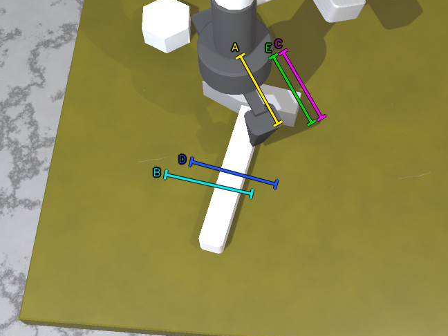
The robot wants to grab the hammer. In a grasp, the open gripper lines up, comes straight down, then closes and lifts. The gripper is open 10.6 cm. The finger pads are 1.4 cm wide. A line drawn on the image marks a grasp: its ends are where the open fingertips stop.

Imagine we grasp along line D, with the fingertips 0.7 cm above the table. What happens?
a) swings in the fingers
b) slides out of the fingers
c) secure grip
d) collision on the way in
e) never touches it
a
